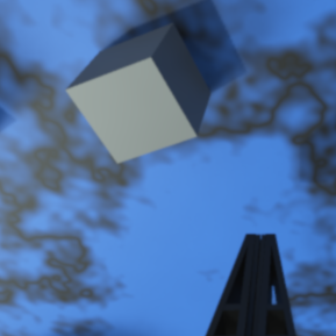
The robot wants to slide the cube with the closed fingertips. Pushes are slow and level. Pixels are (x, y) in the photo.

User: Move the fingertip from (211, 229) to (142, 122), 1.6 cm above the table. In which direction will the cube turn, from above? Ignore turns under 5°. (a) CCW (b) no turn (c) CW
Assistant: c
